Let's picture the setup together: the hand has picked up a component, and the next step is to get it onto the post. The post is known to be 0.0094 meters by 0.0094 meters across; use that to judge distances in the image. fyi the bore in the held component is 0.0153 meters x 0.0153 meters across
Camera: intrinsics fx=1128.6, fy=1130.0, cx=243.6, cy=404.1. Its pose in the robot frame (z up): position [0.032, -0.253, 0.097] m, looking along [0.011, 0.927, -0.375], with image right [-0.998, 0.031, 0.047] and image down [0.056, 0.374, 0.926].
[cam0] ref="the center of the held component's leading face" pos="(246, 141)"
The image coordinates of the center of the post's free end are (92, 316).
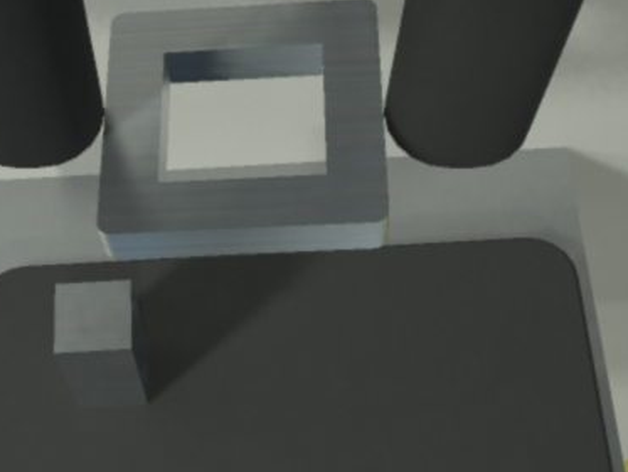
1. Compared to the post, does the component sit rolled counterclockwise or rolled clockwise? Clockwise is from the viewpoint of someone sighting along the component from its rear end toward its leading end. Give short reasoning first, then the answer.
Across its leading end, its midline runs from (112, 148) to (381, 134)
Matched to the post, that would run from (112, 153) to (381, 128)
So it's rolled about 3° clockwise
Final answer: clockwise
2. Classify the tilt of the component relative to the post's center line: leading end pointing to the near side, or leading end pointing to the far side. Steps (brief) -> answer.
If it were straight, the component would be seen about 35° from end-on
It's seen about 39° from end-on
Its rear end leans 39 - 35 = 4° to the far side, so its leading end points to the near side
Final answer: near side
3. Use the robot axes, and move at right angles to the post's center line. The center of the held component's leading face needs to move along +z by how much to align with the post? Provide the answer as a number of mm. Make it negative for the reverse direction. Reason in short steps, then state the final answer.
Move right ≈ -19.9 mm, along [-0.99, 0.00, -0.15]
Move to the far side ≈ 0.9 mm, along [0.15, 0.00, -0.99]
z: -19.9 × -0.15 + 0.9 × -0.99 = 2.1 mm
Final answer: 2.1
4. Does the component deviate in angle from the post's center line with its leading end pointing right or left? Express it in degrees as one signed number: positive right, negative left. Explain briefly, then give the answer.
Leading end at (246, 141)
10 mm back along its center line: (236, 69)
If it were straight, that would be at (242, 74)
The difference has a component of 4.6 px left
At about 11.19 px/mm, that's 4.6 / 11.19 = 0.4 mm
Its rear end leans asin(0.4 / 10) = 2° that way, so its leading end points right
Final answer: 2
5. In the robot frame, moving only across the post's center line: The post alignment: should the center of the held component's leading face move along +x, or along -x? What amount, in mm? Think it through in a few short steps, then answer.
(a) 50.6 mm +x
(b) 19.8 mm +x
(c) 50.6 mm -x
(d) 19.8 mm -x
Move right ≈ -19.9 mm, along [-0.99, 0.00, -0.15]
Move to the far side ≈ 0.9 mm, along [0.15, 0.00, -0.99]
x: -19.9 × -0.99 + 0.9 × 0.15 = 19.8 mm
Final answer: b
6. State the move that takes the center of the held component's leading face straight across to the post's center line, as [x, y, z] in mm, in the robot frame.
[19.8, 0.0, 2.0]
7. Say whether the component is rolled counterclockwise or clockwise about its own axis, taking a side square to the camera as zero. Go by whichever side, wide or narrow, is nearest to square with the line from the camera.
clockwise
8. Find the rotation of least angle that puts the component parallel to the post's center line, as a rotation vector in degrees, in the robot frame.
[-4, 0, -3]
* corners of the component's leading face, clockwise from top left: (119, 45), (375, 30), (388, 249), (105, 261)
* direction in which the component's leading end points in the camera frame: [0.08, 0.43, 0.90]
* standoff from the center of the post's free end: 31.4 mm
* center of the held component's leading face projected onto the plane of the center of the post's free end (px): (253, 292)
